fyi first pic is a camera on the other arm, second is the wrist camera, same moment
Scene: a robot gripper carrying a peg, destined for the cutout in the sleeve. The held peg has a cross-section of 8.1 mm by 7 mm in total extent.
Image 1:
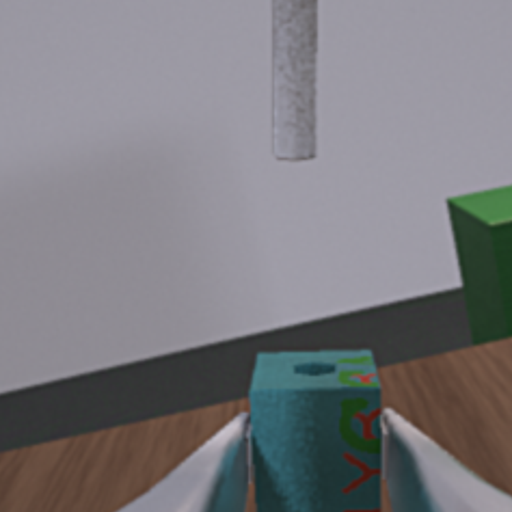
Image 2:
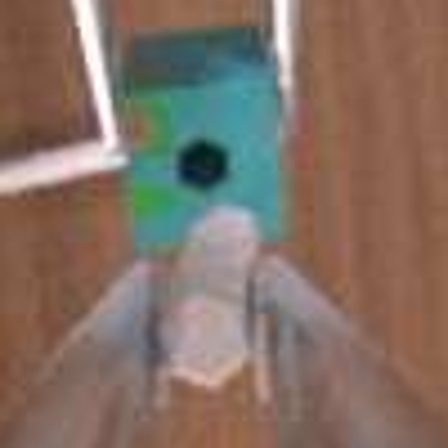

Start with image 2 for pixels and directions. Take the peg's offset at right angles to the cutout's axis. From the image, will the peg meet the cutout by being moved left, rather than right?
Yes

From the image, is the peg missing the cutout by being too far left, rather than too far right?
No

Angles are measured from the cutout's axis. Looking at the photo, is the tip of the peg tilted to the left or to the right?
To the right.

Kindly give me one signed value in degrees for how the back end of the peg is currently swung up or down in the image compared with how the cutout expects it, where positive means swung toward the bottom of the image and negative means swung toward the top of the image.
-10°

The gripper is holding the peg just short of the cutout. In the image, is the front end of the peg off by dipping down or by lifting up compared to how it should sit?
down
